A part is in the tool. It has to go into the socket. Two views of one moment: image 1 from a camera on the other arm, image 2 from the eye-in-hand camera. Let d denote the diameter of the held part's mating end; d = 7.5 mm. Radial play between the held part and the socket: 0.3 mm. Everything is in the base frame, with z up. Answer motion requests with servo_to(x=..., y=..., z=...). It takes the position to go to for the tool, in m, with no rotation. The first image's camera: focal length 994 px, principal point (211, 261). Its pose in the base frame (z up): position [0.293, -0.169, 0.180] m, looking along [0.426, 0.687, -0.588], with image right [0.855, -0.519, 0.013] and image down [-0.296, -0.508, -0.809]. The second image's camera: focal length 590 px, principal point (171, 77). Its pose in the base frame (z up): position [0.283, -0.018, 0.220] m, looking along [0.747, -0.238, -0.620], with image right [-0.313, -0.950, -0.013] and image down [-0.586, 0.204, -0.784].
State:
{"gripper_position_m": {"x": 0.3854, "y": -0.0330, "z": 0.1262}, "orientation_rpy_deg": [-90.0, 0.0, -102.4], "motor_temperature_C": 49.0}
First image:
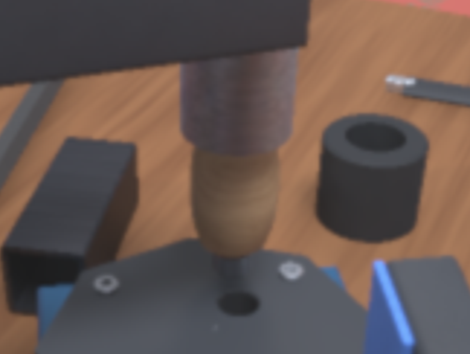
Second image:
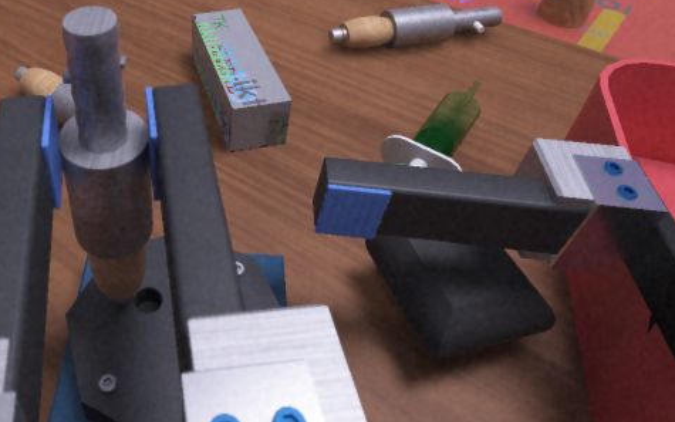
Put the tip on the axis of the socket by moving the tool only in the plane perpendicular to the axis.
servo_to(x=0.3825, y=-0.0402, z=0.1262)
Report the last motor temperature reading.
49.0 C
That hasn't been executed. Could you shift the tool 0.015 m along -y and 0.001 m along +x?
servo_to(x=0.3864, y=-0.0480, z=0.1262)
